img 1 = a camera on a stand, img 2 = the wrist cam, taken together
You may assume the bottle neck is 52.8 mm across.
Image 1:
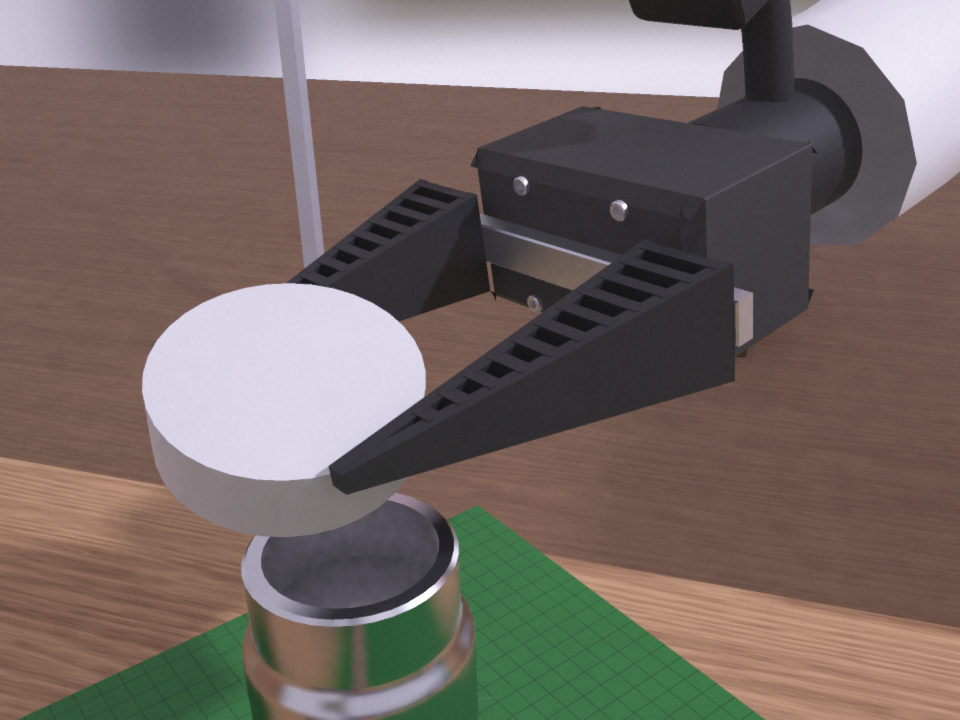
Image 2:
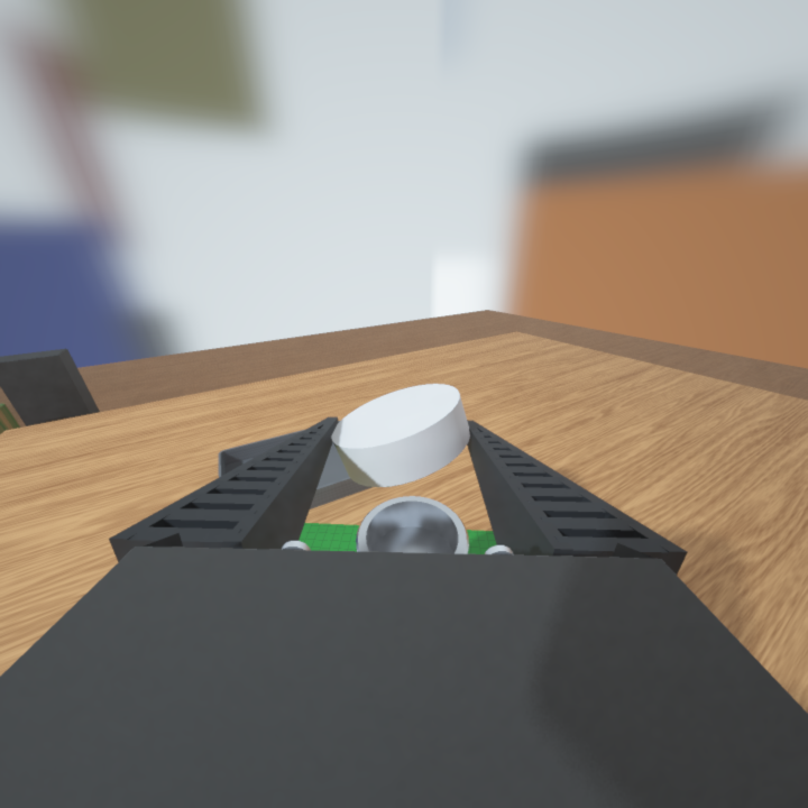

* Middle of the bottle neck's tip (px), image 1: (350, 548)
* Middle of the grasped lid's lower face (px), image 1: (289, 430)
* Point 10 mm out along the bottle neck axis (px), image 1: (347, 515)
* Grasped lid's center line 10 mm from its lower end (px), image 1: (288, 398)
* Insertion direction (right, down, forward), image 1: [0.03, 0.89, 0.45]
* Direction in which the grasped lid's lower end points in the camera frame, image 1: [-0.10, 0.72, 0.68]
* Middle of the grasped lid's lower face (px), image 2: (407, 446)
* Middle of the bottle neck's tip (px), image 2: (411, 533)
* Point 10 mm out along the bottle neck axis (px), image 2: (411, 517)
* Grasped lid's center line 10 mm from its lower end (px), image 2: (400, 427)
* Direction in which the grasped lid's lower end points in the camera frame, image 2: [0.32, 0.88, 0.35]
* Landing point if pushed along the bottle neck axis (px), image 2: (408, 512)
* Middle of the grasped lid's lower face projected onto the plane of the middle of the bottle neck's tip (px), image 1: (308, 575)
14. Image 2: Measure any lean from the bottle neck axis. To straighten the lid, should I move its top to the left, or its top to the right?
Top to the right
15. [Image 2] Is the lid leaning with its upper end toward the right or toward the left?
Its upper end is leaning toward the left.
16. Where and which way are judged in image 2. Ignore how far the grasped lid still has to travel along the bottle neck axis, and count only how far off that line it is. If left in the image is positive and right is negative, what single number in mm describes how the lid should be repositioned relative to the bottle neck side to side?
-1.7 mm
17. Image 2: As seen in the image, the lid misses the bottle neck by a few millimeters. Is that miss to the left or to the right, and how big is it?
To the left, 1.7 mm
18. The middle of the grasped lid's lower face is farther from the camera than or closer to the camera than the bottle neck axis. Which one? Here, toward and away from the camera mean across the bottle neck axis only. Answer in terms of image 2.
Farther
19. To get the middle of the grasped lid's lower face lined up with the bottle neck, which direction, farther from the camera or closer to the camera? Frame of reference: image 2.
Closer
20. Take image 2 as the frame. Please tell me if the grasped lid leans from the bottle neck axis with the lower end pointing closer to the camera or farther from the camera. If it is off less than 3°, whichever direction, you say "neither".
Closer
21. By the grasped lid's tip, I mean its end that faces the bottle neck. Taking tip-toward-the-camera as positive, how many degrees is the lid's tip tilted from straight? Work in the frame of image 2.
5 degrees
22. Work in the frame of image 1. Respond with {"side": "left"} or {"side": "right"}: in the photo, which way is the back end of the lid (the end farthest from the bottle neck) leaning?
{"side": "right"}
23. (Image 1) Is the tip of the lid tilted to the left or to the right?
The tip is tilted to the left.
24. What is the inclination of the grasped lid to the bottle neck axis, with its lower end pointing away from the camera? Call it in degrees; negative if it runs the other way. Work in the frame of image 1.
18
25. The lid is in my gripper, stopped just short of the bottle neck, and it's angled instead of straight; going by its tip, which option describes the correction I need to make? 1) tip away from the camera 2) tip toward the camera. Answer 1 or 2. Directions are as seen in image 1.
2
